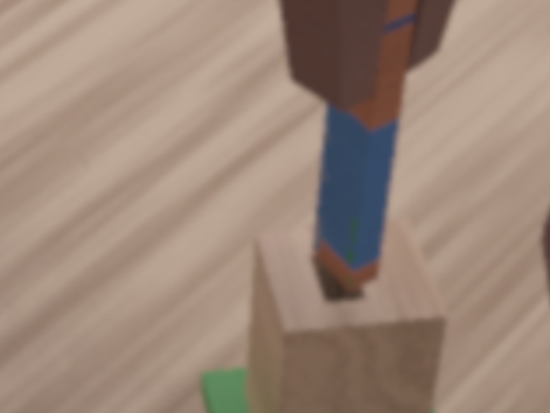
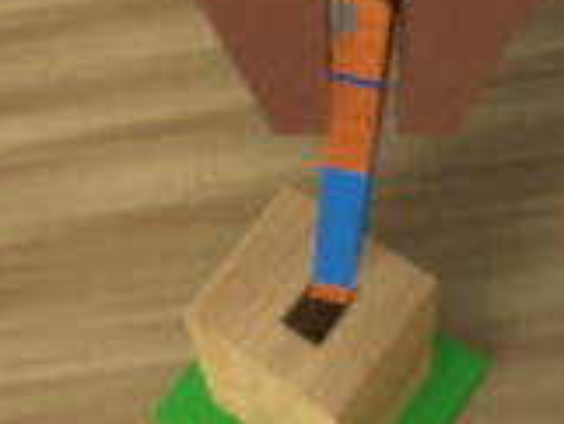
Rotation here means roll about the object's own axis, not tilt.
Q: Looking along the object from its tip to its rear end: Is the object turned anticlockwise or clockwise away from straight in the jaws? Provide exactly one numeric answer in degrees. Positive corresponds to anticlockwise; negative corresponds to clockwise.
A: 12

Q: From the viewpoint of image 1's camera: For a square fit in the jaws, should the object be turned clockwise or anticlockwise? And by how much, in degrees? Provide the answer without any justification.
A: 12° anticlockwise

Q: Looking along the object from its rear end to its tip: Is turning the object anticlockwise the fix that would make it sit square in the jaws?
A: yes
